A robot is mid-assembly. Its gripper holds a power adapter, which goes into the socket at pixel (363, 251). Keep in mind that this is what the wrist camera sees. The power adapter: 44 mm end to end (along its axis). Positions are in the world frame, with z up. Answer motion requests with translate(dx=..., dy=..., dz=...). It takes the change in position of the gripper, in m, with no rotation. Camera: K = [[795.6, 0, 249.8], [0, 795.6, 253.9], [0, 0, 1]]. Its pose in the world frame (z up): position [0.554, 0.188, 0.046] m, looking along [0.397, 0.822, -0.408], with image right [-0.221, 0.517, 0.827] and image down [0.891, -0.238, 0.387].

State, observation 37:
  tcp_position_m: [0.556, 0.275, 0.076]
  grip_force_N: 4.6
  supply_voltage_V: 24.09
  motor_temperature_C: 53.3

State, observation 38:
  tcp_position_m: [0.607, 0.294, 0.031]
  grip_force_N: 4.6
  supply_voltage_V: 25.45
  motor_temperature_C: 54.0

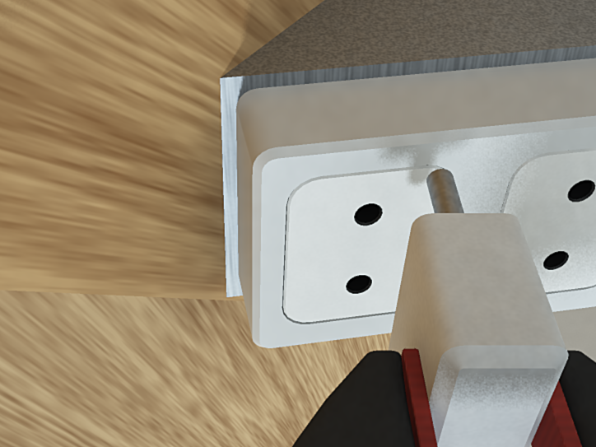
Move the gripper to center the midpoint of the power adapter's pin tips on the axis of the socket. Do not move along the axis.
translate(dx=0.018, dy=0.003, dz=-0.005)
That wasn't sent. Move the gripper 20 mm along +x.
translate(dx=0.020, dy=0.000, dz=0.000)
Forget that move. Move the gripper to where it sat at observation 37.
translate(dx=-0.051, dy=-0.019, dz=0.045)
